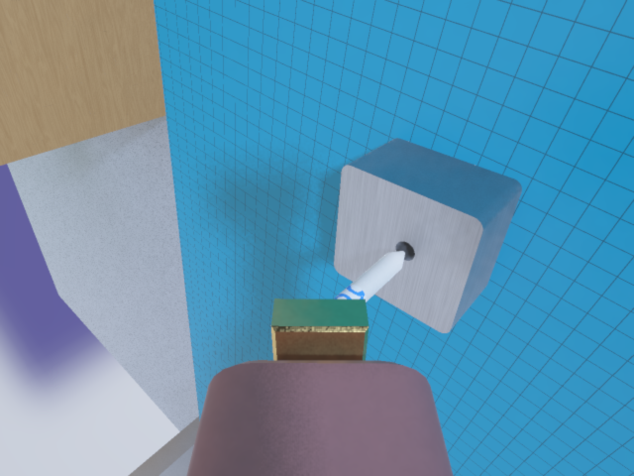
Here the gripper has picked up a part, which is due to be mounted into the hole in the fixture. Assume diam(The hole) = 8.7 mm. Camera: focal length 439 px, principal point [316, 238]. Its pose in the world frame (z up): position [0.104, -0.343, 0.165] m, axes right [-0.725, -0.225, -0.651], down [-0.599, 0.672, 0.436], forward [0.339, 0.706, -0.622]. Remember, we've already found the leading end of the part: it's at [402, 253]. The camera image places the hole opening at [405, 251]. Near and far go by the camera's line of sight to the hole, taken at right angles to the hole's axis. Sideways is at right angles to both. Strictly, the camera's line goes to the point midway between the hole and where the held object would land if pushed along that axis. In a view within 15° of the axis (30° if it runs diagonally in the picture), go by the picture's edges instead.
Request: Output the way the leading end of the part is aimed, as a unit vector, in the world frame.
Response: [0.02, 0.02, -1.00]

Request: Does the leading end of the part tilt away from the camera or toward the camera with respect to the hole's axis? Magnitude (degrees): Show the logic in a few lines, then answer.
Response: Leading end at [402, 253]
30 mm back along its center line: [359, 292]
If it were straight, that would be at [357, 292]
The difference has a component of 1.1 px toward the camera
At about 1.77 px/mm, that's 1.1 / 1.77 = 0.6 mm
Its tail end leans asin(0.6 / 30) = 1° that way, so its leading end points away from the camera
Answer: 1° away

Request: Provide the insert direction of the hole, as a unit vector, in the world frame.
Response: [0.00, 0.00, -1.00]

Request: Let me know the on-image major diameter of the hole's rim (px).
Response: 22

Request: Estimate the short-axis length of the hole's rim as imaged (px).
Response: 16

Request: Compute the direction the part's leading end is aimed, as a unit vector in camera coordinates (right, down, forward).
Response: [0.63, -0.43, 0.64]

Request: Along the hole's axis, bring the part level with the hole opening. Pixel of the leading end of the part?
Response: [405, 251]
